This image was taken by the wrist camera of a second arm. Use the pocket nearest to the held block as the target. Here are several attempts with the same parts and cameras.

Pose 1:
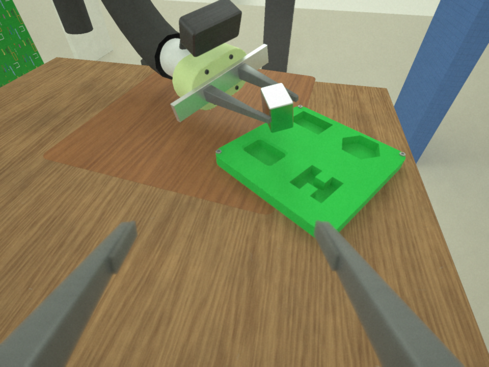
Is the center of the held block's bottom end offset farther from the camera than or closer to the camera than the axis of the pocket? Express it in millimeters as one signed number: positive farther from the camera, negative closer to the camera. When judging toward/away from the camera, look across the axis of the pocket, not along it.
14.0

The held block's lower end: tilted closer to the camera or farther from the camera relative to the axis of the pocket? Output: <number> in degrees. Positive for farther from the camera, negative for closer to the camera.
8

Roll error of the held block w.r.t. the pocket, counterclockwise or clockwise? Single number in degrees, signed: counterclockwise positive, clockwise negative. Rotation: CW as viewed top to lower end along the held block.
-32
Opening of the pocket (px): (264, 150)
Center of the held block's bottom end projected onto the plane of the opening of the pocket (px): (275, 143)

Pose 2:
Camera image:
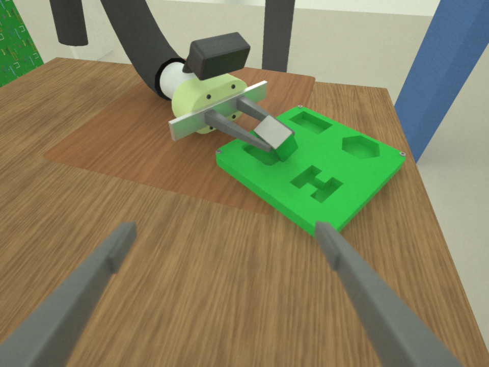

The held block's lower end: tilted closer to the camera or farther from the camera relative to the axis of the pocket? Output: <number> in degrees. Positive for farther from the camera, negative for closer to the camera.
24

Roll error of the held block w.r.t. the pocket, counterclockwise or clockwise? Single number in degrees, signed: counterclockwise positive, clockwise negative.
-8
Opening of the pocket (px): (264, 150)
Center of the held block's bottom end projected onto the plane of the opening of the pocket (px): (279, 151)

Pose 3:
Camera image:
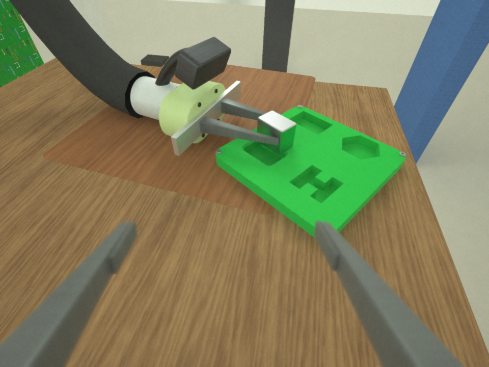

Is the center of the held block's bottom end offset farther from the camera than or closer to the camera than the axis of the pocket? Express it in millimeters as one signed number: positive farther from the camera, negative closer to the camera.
12.1

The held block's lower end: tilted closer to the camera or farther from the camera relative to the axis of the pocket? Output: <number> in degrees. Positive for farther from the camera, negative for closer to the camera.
0

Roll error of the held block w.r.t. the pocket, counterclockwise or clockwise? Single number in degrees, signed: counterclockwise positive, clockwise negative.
-1
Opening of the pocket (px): (264, 150)
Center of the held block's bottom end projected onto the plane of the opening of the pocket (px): (274, 144)
